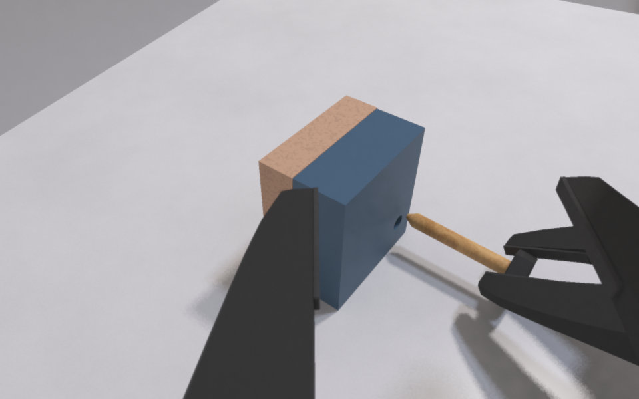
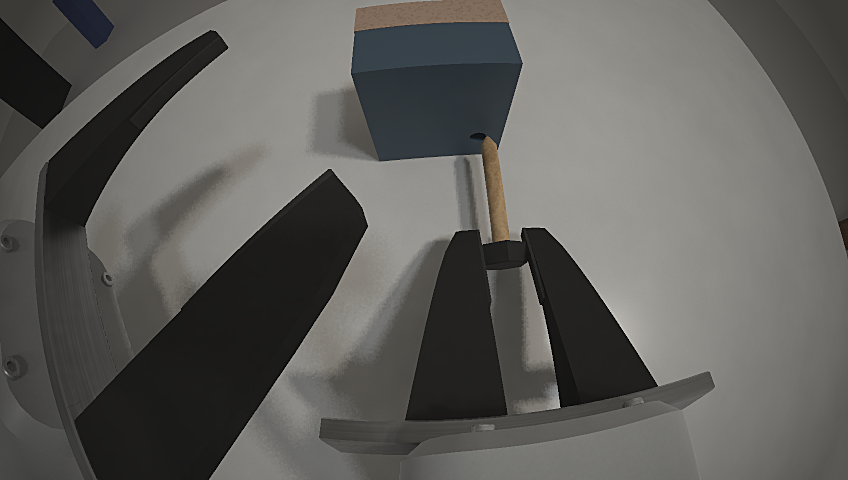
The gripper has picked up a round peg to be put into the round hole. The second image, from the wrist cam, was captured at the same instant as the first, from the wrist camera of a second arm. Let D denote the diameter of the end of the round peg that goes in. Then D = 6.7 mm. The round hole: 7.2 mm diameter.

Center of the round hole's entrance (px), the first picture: [397, 222]
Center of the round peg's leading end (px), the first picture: [407, 216]
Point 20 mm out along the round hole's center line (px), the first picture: [439, 243]
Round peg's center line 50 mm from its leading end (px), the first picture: [516, 273]
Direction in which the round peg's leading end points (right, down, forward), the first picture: [-0.79, -0.44, 0.42]
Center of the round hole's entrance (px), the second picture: [477, 137]
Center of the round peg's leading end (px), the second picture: [487, 137]
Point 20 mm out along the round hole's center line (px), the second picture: [484, 178]
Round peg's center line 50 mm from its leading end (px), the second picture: [502, 254]
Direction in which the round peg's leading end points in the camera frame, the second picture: [-0.05, -0.97, 0.25]
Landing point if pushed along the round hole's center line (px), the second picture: [486, 133]
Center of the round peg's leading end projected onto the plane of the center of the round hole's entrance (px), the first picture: [402, 213]
